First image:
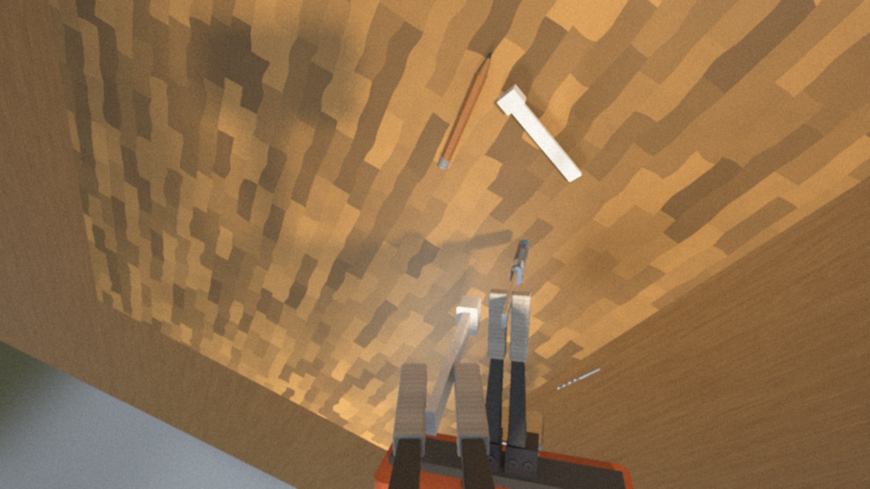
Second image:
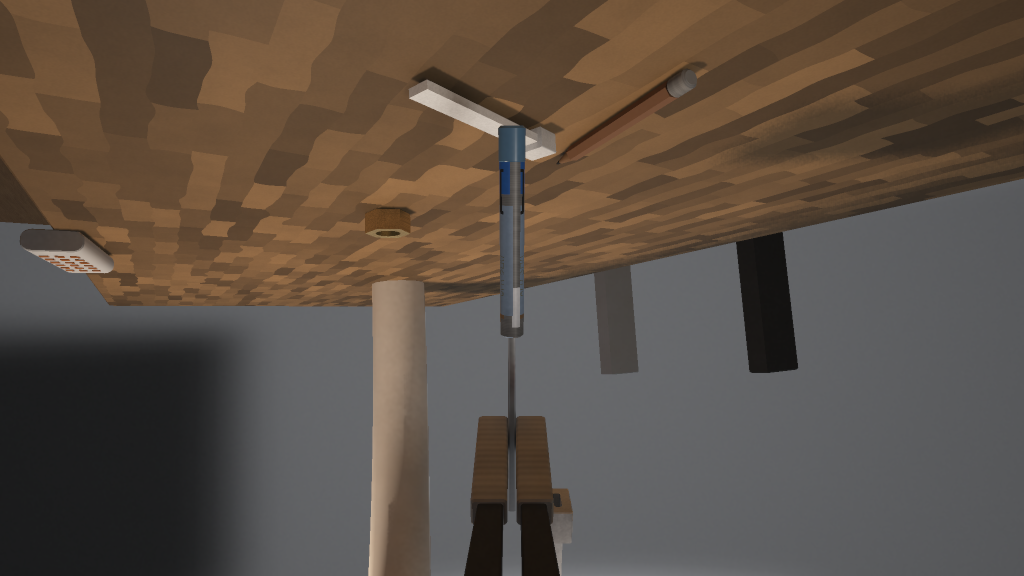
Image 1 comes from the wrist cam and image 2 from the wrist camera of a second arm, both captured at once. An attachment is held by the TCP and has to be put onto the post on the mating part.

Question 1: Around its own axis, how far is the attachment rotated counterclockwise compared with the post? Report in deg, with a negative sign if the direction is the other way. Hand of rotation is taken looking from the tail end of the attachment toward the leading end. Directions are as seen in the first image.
-1
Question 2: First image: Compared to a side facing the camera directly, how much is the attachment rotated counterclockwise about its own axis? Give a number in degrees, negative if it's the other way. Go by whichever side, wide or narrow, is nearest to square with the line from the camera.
17
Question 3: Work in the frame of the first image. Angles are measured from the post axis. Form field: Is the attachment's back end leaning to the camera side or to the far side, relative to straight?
The back end leans 3° to the far side.
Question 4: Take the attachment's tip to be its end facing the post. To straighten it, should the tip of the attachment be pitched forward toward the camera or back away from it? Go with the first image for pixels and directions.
The tip should be pitched back away from the camera.
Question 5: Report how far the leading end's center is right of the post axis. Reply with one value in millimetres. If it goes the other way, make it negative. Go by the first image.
-16.0
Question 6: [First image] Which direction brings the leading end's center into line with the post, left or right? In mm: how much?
16.0 mm right
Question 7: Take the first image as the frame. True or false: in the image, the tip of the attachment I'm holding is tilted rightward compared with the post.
False
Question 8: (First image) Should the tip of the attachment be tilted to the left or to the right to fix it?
The tip should be tilted to the right.
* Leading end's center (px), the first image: [471, 309]
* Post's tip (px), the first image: [504, 320]
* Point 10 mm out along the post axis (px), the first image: [501, 330]
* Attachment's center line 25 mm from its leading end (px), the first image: [460, 338]
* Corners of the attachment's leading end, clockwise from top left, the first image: [461, 295], [481, 297], [480, 323], [461, 321]
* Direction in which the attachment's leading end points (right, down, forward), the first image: [0.24, -0.35, 0.91]
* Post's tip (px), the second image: [512, 503]
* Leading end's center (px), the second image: [557, 500]
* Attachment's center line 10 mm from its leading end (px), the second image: [556, 526]
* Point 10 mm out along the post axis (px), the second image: [512, 529]
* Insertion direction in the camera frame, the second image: [0.00, -0.96, -0.28]
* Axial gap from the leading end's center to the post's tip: 2.7 mm
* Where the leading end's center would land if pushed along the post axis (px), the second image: [557, 493]
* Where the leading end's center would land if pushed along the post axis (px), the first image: [472, 307]
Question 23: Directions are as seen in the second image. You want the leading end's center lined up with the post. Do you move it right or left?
Left
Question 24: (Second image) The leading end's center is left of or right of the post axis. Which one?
Right
